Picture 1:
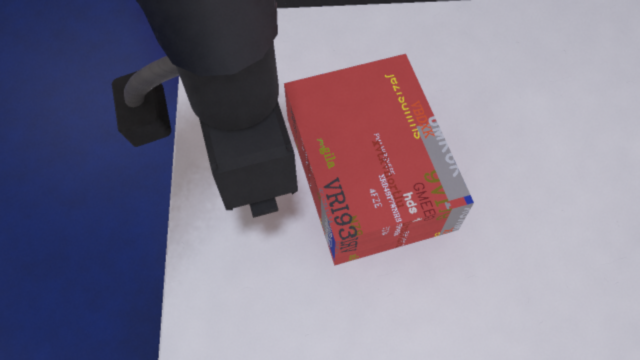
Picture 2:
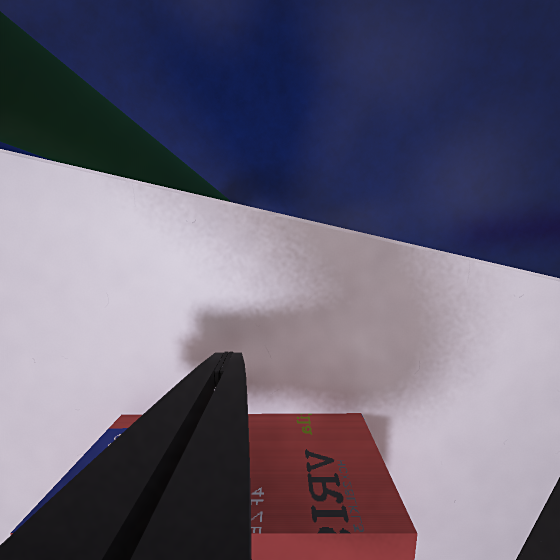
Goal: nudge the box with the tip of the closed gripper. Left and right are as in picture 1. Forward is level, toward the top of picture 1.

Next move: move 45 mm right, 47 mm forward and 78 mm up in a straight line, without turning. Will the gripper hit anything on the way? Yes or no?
No
